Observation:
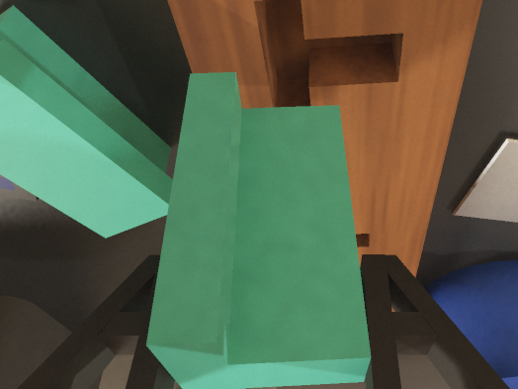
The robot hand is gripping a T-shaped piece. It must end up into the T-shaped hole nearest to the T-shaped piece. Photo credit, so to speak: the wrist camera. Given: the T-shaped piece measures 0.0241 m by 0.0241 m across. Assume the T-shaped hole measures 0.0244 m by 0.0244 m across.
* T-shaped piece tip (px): (271, 128)
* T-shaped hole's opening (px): (332, 62)
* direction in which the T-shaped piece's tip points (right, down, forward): [-0.05, -0.83, 0.56]
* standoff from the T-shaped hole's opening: 9.4 mm
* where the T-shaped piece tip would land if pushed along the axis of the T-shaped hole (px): (274, 94)
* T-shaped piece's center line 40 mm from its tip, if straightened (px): (257, 339)
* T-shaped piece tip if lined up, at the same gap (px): (334, 97)

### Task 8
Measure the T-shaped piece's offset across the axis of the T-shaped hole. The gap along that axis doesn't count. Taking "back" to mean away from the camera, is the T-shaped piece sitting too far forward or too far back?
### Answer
too far back

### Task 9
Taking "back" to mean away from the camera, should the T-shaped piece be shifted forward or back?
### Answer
forward

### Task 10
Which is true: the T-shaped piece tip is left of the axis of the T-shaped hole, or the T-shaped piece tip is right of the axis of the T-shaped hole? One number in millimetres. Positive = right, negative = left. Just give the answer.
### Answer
-10.8

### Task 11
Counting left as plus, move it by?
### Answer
-10.8 mm

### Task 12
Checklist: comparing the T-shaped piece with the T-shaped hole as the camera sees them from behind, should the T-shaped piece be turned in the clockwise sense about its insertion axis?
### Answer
No

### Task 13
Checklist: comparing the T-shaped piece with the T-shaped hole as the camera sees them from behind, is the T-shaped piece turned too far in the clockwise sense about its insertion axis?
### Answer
Yes

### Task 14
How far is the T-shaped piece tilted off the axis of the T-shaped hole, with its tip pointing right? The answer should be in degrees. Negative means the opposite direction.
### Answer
-2.8
